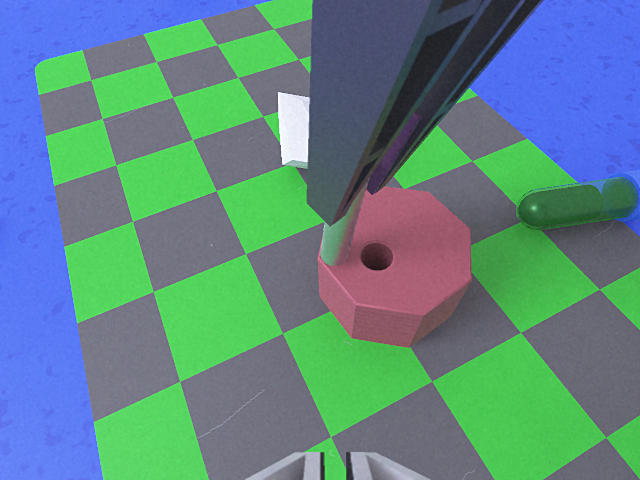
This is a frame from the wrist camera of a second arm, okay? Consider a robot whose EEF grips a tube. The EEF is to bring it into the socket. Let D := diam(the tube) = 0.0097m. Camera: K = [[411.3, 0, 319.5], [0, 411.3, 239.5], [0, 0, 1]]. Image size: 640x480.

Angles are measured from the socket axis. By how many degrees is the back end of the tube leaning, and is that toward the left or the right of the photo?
5°, toward the right.

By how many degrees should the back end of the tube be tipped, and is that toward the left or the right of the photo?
5°, toward the left.

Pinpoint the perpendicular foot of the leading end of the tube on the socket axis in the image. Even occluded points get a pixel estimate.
[377, 250]

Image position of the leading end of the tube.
[334, 253]

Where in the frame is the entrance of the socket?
[376, 255]

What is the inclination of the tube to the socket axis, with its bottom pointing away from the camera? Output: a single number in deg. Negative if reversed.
6

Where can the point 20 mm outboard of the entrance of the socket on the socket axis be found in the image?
[382, 221]

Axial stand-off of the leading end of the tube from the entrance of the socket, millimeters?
2.9 mm

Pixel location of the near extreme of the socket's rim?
[376, 269]

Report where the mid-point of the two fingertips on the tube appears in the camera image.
[347, 194]

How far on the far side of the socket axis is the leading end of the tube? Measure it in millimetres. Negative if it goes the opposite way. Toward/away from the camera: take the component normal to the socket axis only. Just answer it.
-2.9

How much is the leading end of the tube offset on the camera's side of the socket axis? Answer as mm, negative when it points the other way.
2.9

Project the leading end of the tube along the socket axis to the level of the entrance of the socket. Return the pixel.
[334, 257]

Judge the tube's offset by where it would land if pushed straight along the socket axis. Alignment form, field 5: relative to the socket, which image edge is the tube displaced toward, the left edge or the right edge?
Left edge

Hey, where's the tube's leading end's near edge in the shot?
[332, 265]
